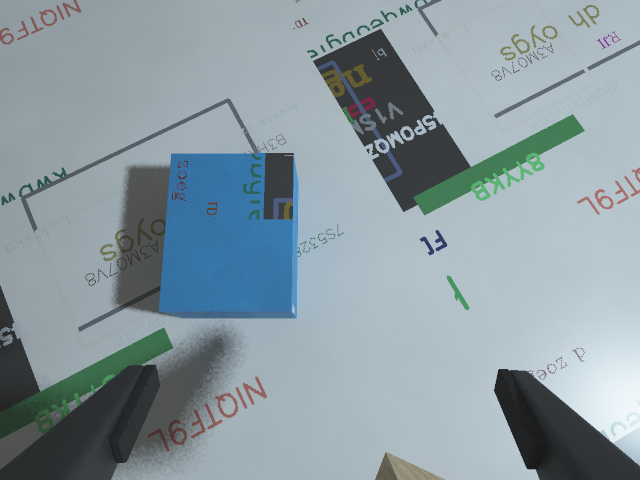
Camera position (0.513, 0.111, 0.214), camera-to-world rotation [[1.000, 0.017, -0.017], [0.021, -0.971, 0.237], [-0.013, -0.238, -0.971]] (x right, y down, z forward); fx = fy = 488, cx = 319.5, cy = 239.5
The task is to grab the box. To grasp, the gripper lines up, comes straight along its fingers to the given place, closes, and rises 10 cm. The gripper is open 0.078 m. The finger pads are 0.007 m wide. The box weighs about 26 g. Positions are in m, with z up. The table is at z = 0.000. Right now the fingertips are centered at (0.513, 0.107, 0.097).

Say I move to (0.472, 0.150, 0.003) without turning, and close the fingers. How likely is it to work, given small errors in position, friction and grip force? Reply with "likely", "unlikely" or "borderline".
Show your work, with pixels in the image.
Open fingertips: (148, 265) and (324, 267)
Their height above the table: 0.003 m
Way in: clear.
The fingers overlap it by 0.038 m from their tips.
Width at the pads: 0.048 m
Once gripped, the pads press on it head-on.
Weight: about 26 g
Center of mass: (236, 239)
The pads can hold that.
Answer: likely
